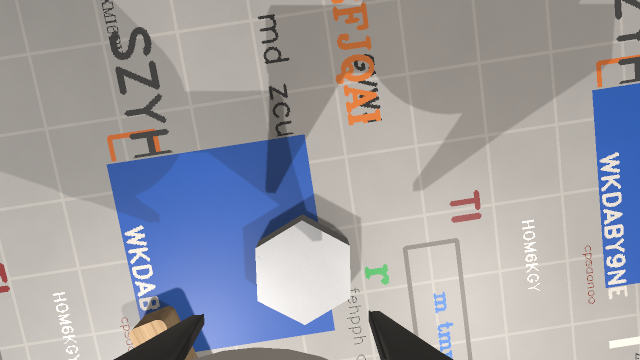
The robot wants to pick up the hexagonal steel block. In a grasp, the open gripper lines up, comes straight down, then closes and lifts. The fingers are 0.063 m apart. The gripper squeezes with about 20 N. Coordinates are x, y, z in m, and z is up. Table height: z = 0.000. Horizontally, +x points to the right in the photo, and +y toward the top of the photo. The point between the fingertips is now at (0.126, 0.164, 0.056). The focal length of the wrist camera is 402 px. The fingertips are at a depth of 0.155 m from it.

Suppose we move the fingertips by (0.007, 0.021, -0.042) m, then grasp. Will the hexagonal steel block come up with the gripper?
No
